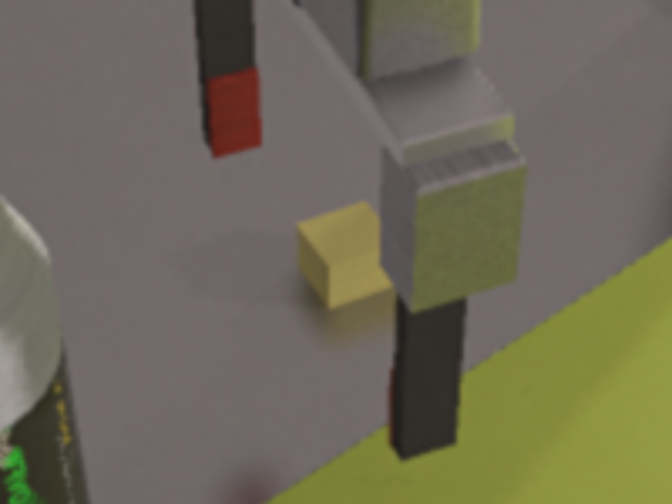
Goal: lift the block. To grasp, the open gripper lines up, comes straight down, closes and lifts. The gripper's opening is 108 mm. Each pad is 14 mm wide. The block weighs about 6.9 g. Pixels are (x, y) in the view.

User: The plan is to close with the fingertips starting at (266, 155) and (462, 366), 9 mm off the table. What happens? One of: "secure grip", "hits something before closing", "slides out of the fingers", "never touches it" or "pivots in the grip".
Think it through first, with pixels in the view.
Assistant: Way in: clear.
The fingers overlap it by 7 mm from their tips.
Width at the pads: 20 mm
Once gripped, the pads press on it head-on.
Weight: about 6.9 g
Center of mass: (347, 254), 2 mm horizontally from the middle of where it's gripped
The pads can hold that.
Answer: secure grip
